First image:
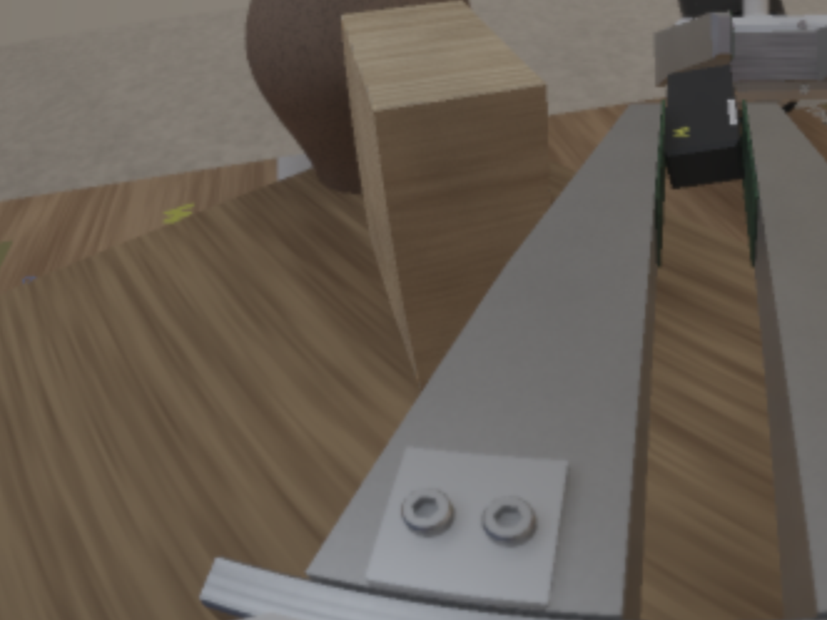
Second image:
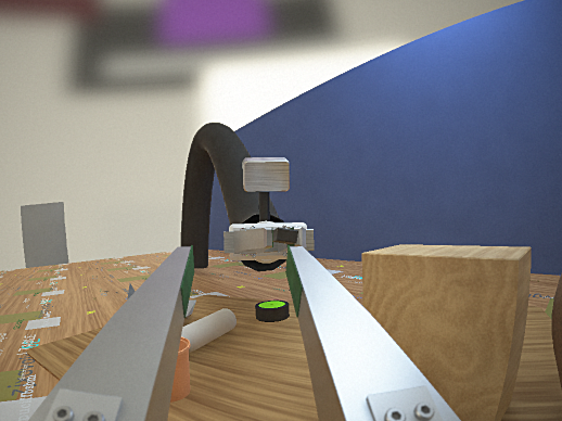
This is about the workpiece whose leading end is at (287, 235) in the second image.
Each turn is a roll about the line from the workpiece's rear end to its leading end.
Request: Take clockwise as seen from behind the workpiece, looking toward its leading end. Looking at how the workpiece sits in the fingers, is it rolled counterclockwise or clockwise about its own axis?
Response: counterclockwise
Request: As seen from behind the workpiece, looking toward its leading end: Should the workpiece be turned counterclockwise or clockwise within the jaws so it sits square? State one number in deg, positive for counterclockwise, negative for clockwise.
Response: -10
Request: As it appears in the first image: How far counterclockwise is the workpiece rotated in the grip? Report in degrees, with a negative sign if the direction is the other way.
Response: 10
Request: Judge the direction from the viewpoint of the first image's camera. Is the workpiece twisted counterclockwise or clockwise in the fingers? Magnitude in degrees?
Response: 10° counterclockwise
